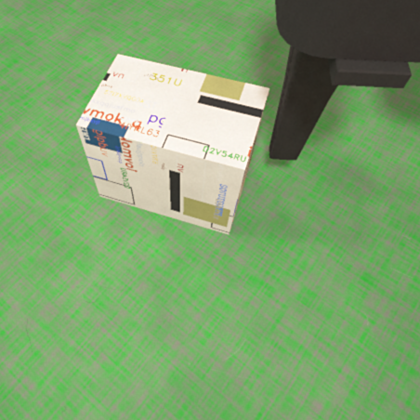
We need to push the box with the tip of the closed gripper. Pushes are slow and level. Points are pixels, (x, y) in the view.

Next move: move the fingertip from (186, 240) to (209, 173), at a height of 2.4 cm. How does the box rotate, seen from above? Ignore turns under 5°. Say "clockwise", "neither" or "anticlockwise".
anticlockwise
